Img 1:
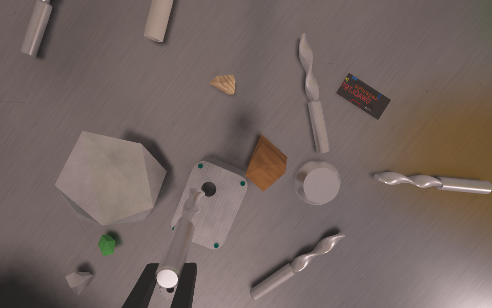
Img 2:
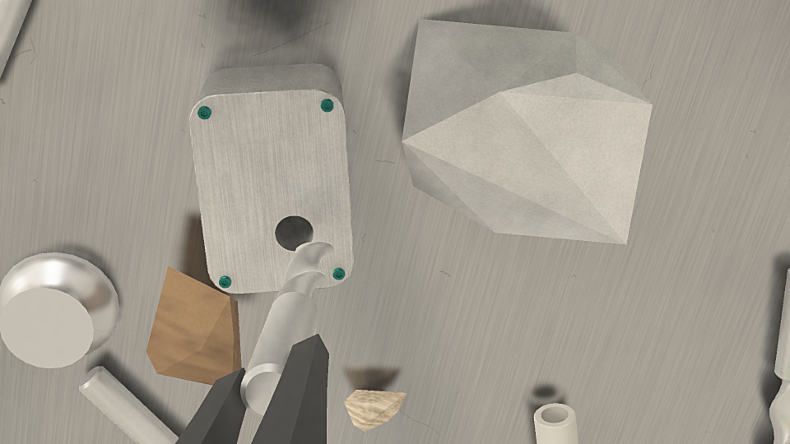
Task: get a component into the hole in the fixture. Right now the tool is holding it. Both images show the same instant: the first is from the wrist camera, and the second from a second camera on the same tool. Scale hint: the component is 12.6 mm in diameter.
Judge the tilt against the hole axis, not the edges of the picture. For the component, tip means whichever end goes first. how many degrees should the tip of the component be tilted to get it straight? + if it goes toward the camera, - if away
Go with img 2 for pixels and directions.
+8°
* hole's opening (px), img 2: (294, 233)
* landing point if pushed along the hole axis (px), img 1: (200, 187)
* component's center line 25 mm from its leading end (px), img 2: (307, 272)
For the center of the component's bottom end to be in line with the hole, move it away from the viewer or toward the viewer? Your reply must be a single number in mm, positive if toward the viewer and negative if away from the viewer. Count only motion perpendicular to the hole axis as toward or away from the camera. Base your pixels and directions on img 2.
-1.8
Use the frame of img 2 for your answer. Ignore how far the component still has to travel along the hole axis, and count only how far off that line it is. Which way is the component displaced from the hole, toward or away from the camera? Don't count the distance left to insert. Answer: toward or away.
toward
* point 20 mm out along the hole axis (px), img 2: (293, 257)
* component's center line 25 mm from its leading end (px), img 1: (193, 204)
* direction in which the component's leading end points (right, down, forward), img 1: [-0.02, -0.27, 0.96]
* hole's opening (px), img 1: (208, 189)
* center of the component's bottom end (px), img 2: (314, 250)
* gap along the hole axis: 17.6 mm
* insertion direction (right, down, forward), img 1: [-0.01, -0.11, 0.99]
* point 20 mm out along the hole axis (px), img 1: (206, 194)
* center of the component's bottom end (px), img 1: (197, 191)
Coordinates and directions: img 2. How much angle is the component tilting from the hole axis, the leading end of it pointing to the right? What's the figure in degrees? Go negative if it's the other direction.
5
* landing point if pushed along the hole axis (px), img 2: (314, 229)
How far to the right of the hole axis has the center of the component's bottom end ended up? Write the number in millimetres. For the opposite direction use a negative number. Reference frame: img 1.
-6.9
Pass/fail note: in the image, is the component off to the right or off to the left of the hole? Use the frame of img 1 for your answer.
Off to the left
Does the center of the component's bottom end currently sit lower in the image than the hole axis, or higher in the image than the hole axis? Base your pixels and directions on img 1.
higher
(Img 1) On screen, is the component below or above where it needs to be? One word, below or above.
above
